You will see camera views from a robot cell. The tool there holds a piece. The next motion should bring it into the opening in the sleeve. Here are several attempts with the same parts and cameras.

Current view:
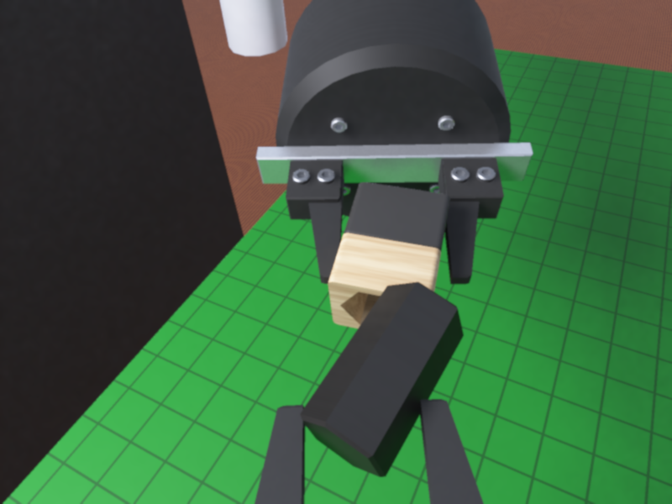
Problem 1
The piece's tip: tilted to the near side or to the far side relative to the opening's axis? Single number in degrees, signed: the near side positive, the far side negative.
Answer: 1

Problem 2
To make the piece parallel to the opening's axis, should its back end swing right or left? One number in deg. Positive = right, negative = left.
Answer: 19
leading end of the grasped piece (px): [426, 307]
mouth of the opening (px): [378, 313]
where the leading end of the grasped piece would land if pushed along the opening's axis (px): [429, 292]

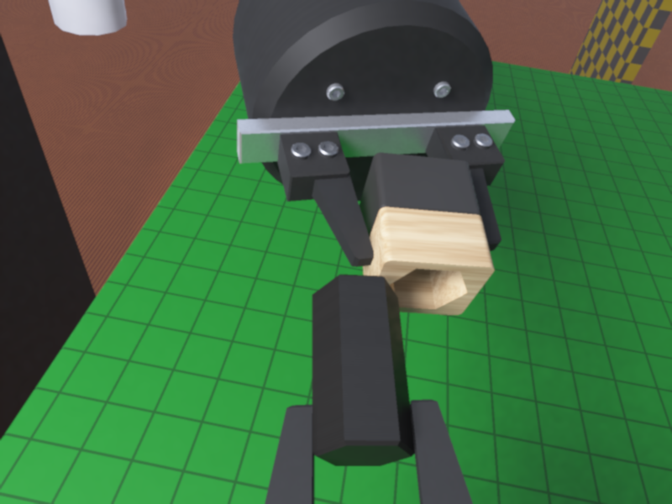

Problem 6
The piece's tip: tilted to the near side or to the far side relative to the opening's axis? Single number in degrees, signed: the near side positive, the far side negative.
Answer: 0

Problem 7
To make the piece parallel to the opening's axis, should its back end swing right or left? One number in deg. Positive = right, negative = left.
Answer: 0
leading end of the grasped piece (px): [355, 293]
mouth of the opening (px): [426, 290]
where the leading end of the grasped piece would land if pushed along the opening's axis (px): [354, 284]

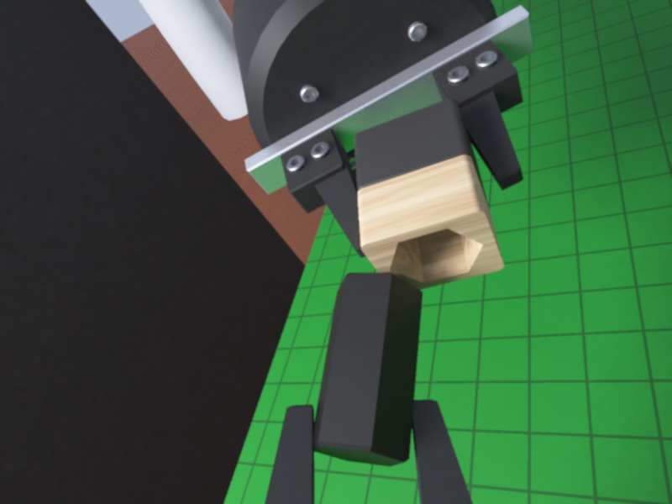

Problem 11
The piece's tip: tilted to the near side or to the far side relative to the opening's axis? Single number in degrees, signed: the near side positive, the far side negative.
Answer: 4

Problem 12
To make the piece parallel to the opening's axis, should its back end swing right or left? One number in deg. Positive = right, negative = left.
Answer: 11
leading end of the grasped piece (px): [378, 289]
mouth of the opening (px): [434, 257]
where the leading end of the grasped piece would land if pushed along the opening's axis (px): [378, 281]

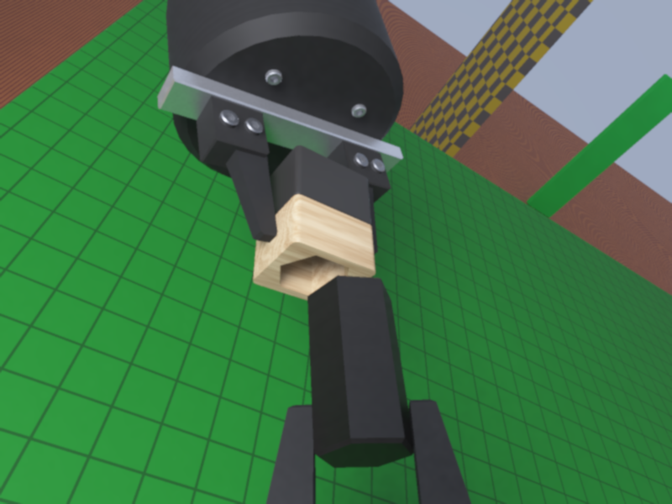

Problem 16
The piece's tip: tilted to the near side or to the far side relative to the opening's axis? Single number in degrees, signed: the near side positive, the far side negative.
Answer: -2

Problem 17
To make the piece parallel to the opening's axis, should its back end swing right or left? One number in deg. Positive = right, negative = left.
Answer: -3
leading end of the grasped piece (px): [349, 295]
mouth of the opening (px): [313, 277]
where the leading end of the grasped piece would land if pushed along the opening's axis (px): [347, 249]

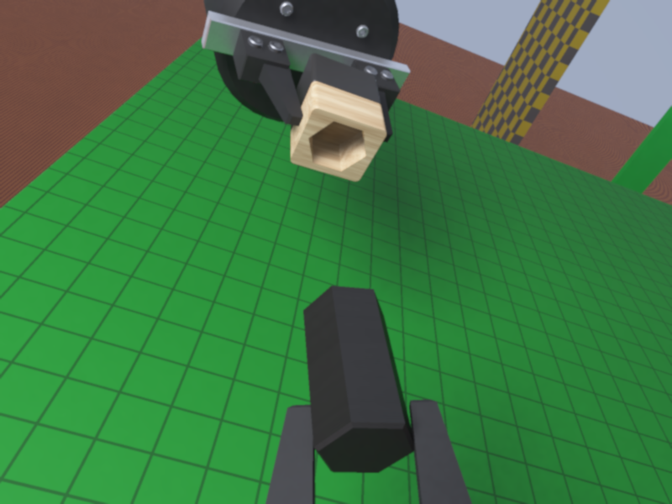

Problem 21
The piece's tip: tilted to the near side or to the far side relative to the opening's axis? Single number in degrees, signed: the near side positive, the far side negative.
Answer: -9

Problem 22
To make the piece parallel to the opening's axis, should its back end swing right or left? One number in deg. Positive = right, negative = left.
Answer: -4
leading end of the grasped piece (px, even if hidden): [344, 311]
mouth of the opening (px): [337, 147]
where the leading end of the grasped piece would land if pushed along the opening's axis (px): [331, 142]

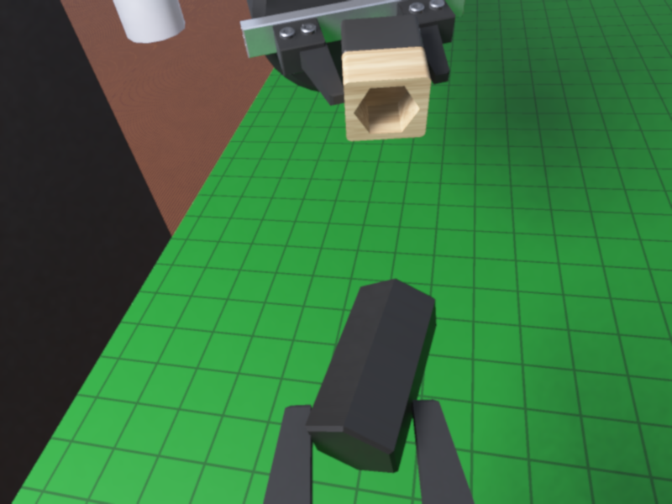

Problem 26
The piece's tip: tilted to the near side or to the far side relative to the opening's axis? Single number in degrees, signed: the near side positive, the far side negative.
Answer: -8

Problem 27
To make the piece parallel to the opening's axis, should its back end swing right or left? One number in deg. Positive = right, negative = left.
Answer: 20
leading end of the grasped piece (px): [399, 303]
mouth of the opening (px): [386, 111]
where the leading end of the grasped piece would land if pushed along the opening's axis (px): [378, 110]

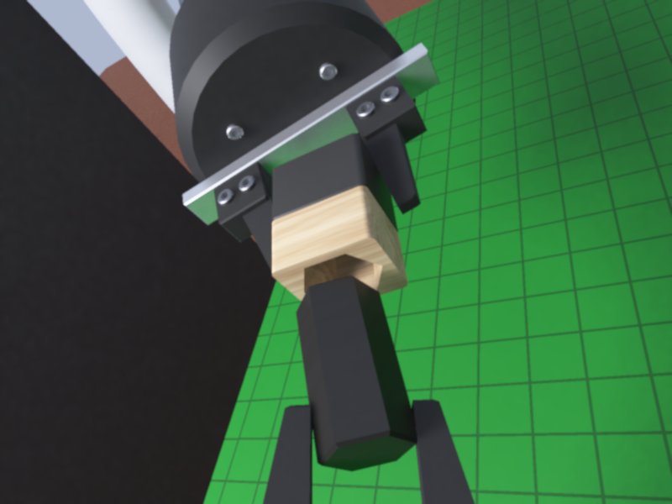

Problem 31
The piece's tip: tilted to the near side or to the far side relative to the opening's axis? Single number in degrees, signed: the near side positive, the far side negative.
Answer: -3

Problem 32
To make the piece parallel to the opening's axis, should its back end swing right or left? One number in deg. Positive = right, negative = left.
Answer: -6
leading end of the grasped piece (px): [336, 299]
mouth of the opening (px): [342, 279]
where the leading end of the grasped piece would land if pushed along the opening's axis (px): [335, 285]

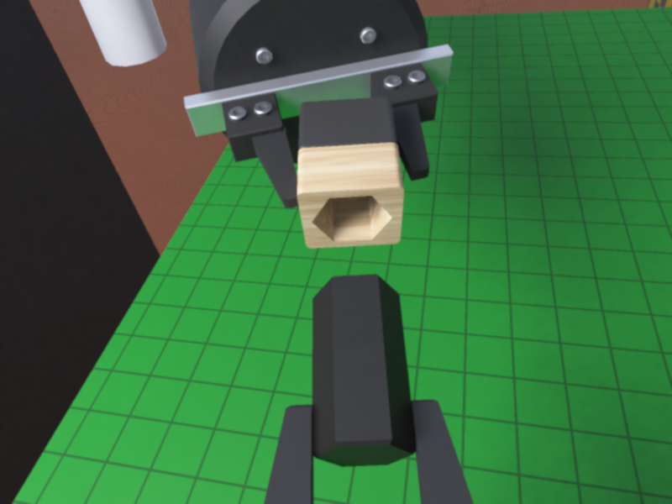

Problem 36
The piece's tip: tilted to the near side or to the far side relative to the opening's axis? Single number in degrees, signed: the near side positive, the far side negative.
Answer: 0

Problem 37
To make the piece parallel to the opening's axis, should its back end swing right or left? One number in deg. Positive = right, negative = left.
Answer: 0
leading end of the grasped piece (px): [355, 293]
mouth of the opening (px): [351, 219]
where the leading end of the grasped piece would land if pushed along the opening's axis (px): [351, 219]
